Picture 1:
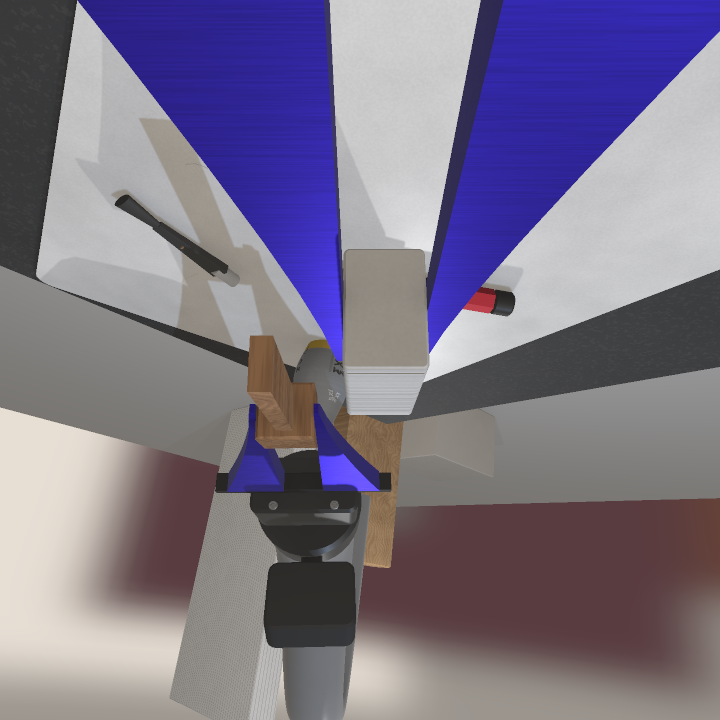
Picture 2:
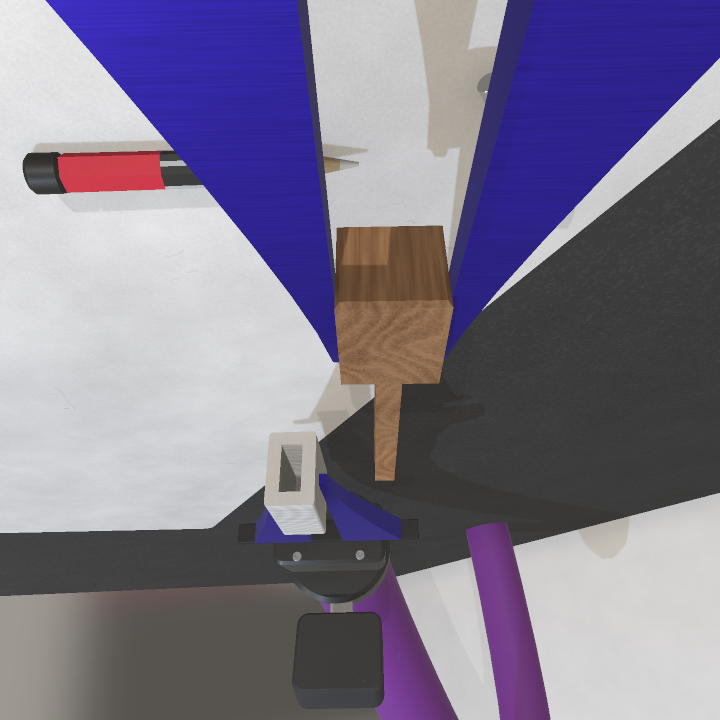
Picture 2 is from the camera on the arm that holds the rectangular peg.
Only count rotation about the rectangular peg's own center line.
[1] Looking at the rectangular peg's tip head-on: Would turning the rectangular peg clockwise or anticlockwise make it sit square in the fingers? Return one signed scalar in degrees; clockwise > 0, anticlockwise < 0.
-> 0.0
